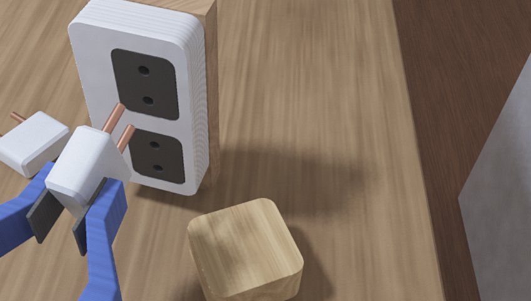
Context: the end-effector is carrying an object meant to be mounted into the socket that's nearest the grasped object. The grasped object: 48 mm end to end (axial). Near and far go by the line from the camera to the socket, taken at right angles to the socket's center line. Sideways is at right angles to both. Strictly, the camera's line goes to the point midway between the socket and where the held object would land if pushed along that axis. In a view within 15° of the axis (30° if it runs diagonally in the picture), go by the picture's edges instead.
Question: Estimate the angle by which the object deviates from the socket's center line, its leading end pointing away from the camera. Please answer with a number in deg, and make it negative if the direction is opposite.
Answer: -16.2
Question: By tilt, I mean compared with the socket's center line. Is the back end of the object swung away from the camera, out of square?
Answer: Yes
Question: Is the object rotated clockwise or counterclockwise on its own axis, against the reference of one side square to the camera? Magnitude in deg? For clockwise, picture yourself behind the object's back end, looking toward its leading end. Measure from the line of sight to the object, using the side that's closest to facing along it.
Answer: Counterclockwise, 26.7 degrees
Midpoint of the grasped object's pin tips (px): (126, 116)
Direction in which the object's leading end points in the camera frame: [0.35, -0.84, 0.42]
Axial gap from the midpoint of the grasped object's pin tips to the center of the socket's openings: 0.0211 m
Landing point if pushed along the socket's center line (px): (145, 86)
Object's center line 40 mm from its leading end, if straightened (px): (84, 181)
